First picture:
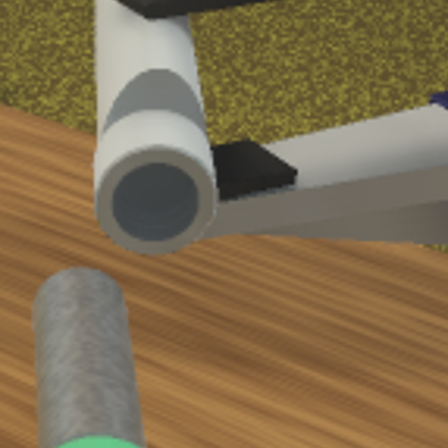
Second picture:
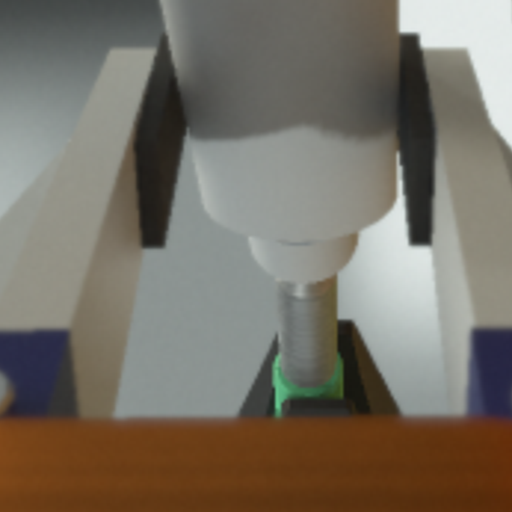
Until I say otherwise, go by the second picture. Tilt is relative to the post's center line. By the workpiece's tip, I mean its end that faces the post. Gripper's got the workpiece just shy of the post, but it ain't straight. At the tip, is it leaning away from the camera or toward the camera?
Away

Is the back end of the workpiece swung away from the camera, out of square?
No

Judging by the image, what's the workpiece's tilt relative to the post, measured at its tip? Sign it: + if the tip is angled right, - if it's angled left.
2°

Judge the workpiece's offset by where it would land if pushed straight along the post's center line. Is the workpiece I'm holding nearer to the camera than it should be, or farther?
It's nearer than it should be.

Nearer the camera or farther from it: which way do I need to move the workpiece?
Farther from it.

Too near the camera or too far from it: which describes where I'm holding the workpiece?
Too near the camera.
